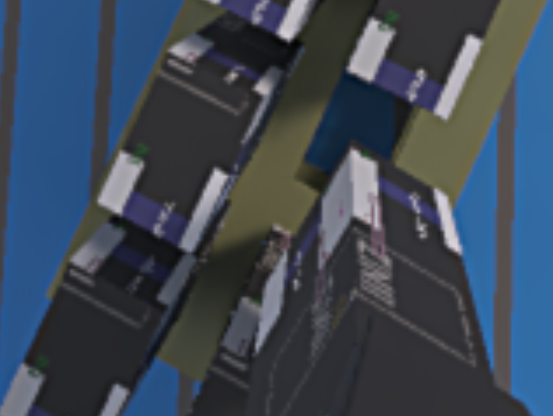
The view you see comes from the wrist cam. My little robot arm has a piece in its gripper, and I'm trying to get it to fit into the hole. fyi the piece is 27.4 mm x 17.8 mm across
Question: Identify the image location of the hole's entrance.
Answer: (357, 141)
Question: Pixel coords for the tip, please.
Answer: (356, 240)
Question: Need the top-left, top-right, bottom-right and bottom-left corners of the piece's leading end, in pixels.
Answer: (351, 138), (446, 196), (360, 342), (265, 284)
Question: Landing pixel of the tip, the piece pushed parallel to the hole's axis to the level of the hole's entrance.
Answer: (373, 149)
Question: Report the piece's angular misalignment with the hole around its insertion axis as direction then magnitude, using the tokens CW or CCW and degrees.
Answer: CW 5.7
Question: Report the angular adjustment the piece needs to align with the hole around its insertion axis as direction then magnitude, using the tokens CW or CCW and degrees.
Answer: CCW 5.7
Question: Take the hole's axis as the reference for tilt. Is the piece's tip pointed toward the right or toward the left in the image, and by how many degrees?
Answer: Toward the left, 4.7°
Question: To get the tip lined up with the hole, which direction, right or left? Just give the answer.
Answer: left
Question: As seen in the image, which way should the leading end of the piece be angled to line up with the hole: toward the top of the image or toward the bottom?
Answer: bottom
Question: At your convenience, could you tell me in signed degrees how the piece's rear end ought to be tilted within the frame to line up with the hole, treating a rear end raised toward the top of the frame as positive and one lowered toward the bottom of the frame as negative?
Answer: +4.6°
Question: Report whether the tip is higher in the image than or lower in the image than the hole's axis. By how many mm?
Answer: lower, 1 mm
